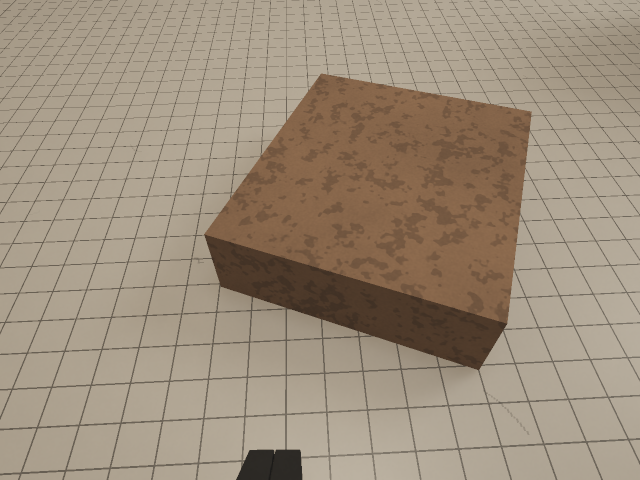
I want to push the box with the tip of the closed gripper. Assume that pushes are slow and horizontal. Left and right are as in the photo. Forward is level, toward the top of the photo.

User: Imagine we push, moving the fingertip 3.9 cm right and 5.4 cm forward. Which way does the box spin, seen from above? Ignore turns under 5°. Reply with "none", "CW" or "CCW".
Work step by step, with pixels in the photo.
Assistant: The push goes from (275, 471) to (428, 257).
In the photo, it goes mostly up.
The center of mass is at (385, 194).
The push's line passes right of the center of mass.
Pushing up, right of the center of mass, turns it counterclockwise.
Answer: CCW

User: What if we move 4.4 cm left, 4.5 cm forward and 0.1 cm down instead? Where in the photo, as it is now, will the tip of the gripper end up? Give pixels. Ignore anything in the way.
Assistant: (123, 287)
